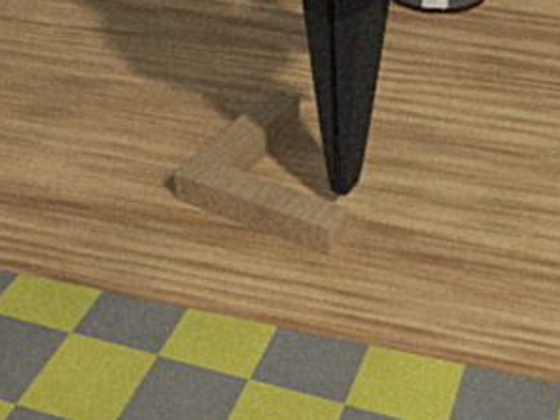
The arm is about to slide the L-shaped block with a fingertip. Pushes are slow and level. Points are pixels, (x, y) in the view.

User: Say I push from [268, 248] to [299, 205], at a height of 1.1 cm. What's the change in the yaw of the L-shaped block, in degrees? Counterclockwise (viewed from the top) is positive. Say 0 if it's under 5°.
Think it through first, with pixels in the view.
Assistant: In the view, it goes mostly up.
The center of mass is at [255, 172].
The push's line passes right of the center of mass.
Pushing up, right of the center of mass, turns it counterclockwise.
Answer: 15
